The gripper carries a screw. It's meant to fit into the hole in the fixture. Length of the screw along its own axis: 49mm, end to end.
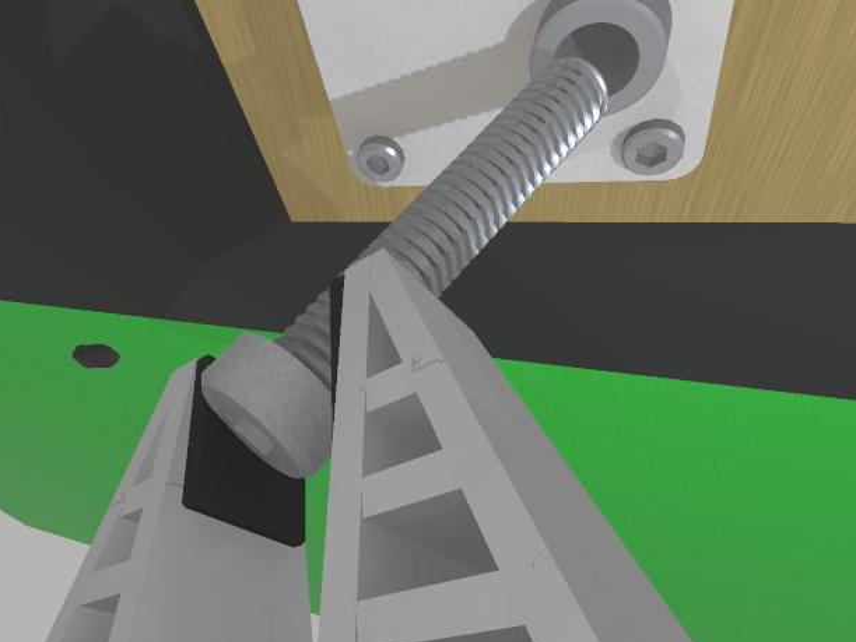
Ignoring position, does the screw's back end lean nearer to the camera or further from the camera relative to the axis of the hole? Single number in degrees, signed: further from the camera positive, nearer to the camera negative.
+1

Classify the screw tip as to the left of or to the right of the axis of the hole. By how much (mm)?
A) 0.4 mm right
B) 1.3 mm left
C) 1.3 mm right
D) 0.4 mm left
B

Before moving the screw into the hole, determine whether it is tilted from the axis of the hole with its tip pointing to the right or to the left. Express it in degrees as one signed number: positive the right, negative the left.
+22

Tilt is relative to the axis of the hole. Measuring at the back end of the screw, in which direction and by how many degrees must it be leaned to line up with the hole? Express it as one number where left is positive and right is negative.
-22°
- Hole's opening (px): [594, 63]
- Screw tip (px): [573, 92]
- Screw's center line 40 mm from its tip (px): [320, 358]
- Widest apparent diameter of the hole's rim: 91 px
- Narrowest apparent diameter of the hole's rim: 75 px
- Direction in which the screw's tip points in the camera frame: [0.65, -0.71, 0.27]
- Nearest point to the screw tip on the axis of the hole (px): [587, 90]
